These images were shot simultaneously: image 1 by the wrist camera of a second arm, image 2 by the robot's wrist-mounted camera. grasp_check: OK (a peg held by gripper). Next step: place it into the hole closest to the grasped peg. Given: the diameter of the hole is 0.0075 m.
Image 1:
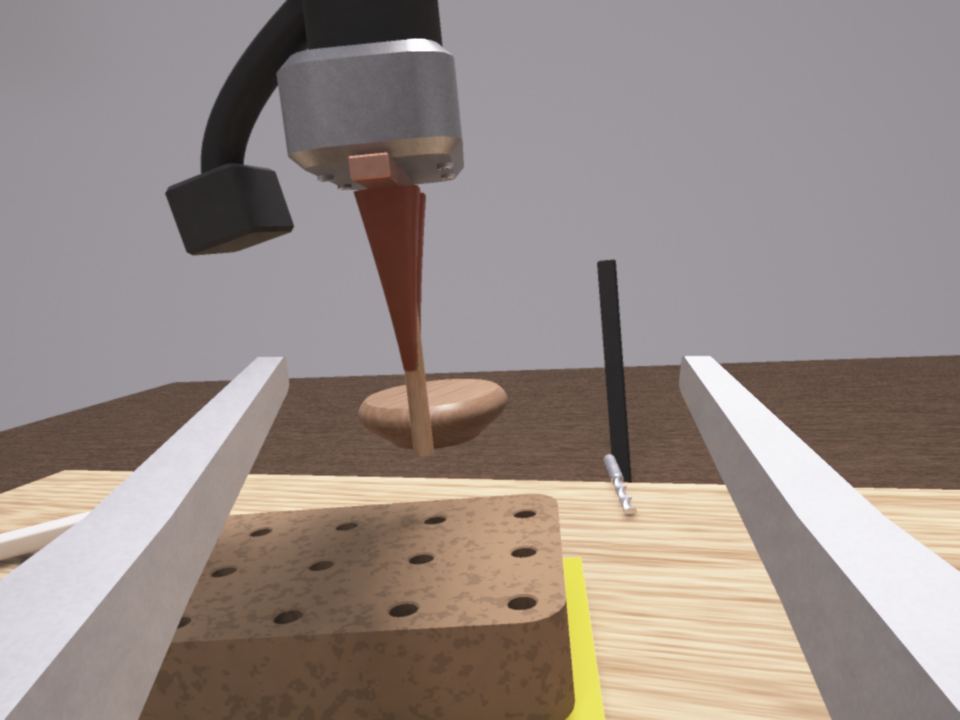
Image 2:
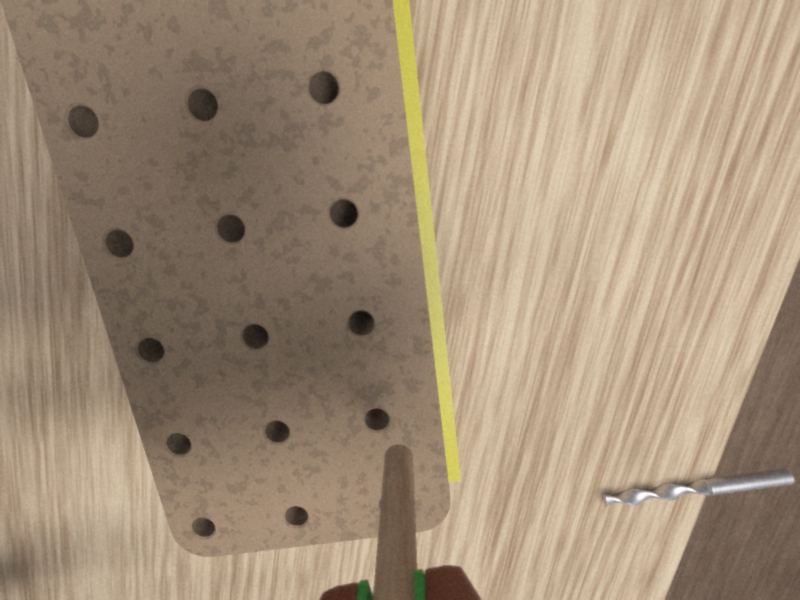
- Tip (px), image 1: (424, 453)
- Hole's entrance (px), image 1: (434, 519)
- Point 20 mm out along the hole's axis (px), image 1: (428, 463)
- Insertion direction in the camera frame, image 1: [0.10, 0.98, 0.15]
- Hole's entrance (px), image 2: (376, 420)
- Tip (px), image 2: (398, 456)
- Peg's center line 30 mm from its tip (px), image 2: (396, 581)
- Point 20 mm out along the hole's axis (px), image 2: (372, 464)
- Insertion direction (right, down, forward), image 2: [-0.01, -0.21, 0.98]
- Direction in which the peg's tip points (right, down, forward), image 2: [0.01, -0.22, 0.98]
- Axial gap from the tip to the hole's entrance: 22 mm
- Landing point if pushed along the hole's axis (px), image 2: (398, 410)
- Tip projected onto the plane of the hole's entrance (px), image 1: (430, 512)
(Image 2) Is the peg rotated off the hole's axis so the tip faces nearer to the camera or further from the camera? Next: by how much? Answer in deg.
Nearer, 1°
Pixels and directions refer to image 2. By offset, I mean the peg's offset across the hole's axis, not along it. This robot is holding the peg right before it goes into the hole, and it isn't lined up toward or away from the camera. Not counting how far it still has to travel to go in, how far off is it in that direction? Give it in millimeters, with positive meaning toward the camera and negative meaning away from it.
+3 mm
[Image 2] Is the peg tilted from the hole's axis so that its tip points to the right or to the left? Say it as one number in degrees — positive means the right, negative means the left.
1
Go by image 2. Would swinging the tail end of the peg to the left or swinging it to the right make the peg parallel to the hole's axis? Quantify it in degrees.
Right, 1°
